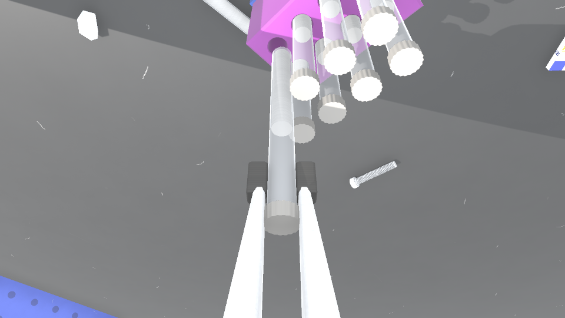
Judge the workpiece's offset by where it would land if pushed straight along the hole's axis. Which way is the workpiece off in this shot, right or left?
It's off to the right.
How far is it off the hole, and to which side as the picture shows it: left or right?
2.5 mm to the right
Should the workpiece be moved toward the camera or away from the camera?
away from the camera
